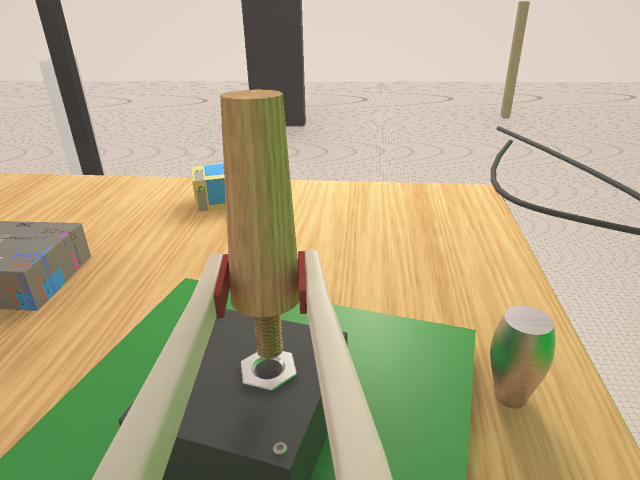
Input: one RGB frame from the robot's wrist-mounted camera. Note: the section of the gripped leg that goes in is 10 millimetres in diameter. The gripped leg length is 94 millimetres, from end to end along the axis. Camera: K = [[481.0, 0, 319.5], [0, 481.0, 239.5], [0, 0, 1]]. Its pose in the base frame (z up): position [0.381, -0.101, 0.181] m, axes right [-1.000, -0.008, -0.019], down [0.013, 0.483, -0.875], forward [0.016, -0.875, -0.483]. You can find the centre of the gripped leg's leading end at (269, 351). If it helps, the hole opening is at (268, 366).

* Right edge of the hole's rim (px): (282, 365)
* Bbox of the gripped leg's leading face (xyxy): [257, 343, 282, 359]
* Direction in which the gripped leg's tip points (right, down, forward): [0.01, 0.90, 0.43]
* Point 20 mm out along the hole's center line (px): (264, 326)
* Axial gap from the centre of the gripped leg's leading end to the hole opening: 10 mm
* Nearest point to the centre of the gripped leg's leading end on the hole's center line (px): (266, 347)
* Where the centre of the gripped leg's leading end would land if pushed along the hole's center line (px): (271, 370)

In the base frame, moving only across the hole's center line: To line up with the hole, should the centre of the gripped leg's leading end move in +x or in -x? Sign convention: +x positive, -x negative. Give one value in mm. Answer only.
+2

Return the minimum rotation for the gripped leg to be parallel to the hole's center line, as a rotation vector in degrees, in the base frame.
[-4, 0, 0]

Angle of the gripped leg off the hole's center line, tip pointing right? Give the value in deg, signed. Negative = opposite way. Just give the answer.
-1

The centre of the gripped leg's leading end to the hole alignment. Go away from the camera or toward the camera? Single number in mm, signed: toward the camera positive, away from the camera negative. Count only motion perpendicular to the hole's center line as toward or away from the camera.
-2

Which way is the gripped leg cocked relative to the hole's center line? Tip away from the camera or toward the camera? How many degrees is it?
4° toward

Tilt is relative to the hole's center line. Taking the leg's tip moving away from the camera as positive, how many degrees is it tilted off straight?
-4°

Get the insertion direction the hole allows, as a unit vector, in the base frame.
[0.00, 0.00, -1.00]

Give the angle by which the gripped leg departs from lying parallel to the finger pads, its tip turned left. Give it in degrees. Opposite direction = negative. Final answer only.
+1
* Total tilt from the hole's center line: 4°
